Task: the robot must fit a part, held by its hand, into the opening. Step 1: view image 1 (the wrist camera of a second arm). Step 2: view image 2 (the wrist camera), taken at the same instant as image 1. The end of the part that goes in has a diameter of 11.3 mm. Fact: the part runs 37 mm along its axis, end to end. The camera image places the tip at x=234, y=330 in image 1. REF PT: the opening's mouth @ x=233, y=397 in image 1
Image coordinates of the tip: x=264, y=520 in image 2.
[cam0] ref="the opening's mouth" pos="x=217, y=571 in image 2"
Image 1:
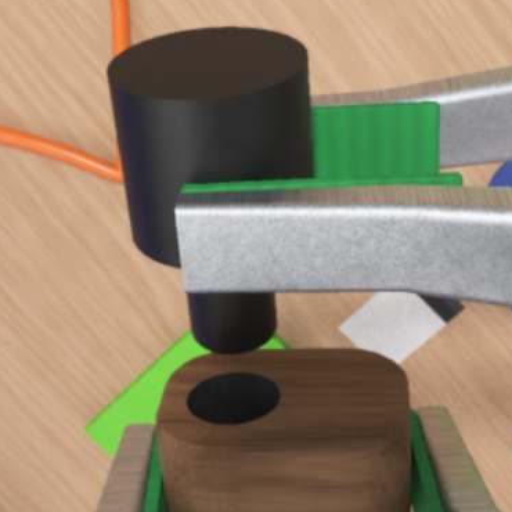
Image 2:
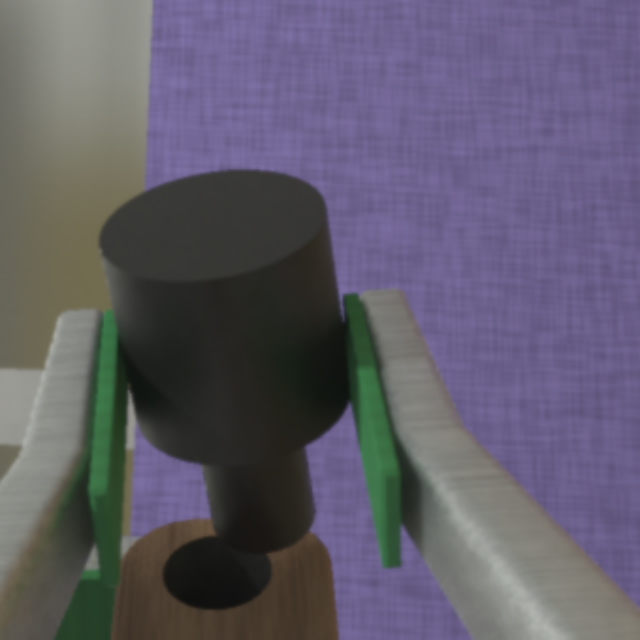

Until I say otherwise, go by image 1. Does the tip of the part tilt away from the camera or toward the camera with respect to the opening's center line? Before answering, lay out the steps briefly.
If it were straight, the part would be seen about 60° from end-on
It's seen about 55° from end-on
Its back end leans 60 - 55 = 5° toward the camera, so its tip points away from the camera
=> away

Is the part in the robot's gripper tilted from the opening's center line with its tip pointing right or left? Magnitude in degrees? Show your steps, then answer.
Tip at x=234, y=330
30 mm back along its center line: x=213, y=118
If it were straight, that would be at x=214, y=110
The difference has a component of 2.2 px left
At about 8.55 px/mm, that's 2.2 / 8.55 = 0.3 mm
Its back end leans asin(0.3 / 30) = 1° that way, so its tip points right
=> right, 1°

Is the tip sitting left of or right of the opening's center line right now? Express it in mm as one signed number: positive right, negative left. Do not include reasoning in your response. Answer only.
1.0

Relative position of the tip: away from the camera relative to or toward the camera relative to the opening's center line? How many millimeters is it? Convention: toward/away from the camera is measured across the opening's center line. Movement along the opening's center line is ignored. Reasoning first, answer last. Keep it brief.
Image 1: tip at x=234, y=330, opening at x=233, y=397
Image 2: tip at x=264, y=520, opening at x=217, y=571
Let g be the gap along the axis, d the offset away from image 1's camera, and s the offset to the right in image 1
s ≈ 1.0 mm
In image 1 it looks 8.7 mm out along the axis: 0.84 g + 0.55 d = 8.7
In image 2 it looks 5.6 mm across the axis (right is positive): 1.0 d + 0.09 s = 5.6
Solving: g = 6.7 mm, d = 5.5 mm
=> away, 5.5 mm

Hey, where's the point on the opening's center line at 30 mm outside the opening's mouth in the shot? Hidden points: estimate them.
x=212, y=181

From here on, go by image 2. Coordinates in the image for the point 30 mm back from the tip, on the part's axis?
x=222, y=282

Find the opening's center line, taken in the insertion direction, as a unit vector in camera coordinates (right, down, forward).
[0.08, 0.91, 0.40]

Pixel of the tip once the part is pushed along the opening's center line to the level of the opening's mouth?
x=268, y=569

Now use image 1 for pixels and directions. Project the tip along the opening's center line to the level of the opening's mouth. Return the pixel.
x=238, y=374
